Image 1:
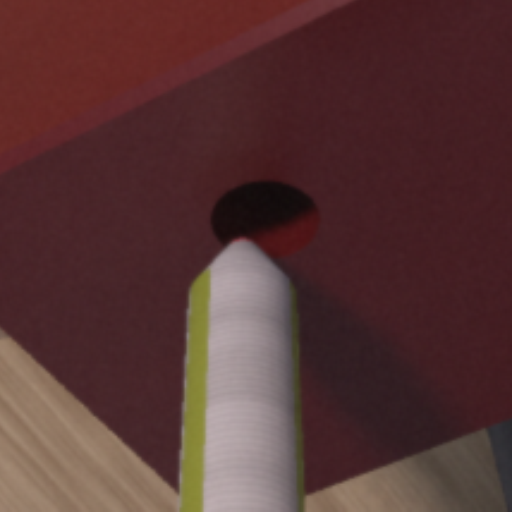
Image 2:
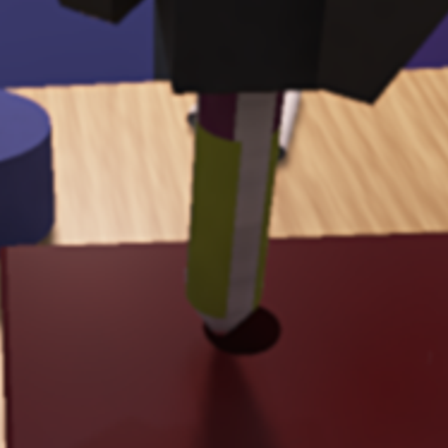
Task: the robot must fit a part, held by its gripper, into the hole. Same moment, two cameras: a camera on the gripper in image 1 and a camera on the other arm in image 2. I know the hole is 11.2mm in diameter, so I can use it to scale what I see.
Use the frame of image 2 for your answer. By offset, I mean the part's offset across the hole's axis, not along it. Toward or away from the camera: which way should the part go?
Away from the camera
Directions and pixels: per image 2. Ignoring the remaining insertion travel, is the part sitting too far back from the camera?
No.
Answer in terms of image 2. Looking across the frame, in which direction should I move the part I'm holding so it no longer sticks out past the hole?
To the right.
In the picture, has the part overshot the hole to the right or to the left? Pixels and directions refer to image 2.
It has overshot to the left.
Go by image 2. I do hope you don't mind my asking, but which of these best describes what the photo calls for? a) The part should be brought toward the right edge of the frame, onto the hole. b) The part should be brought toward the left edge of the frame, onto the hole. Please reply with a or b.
a
